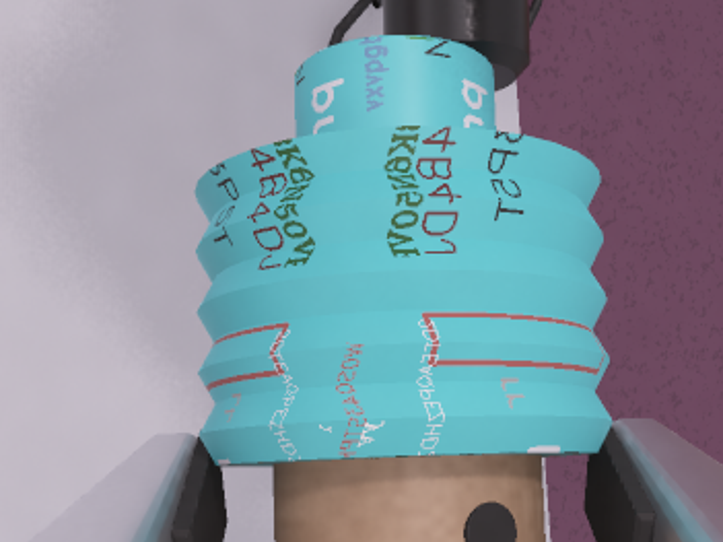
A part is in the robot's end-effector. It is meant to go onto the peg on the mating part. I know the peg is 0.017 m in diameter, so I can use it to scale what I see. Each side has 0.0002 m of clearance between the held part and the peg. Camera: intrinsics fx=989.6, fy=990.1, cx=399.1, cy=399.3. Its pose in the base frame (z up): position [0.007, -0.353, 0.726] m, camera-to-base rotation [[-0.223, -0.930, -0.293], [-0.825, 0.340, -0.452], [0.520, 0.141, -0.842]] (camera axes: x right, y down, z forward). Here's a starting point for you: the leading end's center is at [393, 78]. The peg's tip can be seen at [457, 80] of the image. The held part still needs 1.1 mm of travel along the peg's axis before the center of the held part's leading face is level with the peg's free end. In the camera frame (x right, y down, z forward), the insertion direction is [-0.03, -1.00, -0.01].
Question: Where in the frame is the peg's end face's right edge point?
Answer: [515, 78]
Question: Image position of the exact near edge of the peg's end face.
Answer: [458, 61]
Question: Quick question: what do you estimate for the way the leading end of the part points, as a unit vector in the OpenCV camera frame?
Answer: [-0.03, -1.00, 0.08]
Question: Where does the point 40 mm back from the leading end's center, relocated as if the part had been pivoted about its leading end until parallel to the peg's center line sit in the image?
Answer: [404, 436]
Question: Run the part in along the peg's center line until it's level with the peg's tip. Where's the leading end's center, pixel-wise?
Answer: [393, 68]
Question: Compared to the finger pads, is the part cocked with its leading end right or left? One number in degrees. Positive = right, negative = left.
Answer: 0
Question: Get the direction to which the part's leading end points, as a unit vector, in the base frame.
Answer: [0.91, -0.35, -0.23]
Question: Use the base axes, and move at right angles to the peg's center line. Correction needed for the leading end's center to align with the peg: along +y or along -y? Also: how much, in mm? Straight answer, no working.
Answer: -y, 8.5 mm
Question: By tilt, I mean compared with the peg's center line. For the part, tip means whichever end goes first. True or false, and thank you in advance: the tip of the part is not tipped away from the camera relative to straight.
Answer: False
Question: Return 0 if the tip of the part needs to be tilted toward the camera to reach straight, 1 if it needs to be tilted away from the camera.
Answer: 0
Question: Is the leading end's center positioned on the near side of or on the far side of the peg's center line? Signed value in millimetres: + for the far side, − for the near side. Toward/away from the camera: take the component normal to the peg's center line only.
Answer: -5.3
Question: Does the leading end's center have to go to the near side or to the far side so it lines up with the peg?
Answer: far side
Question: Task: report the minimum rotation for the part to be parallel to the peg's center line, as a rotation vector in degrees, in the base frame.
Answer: [-1, -4, 2]
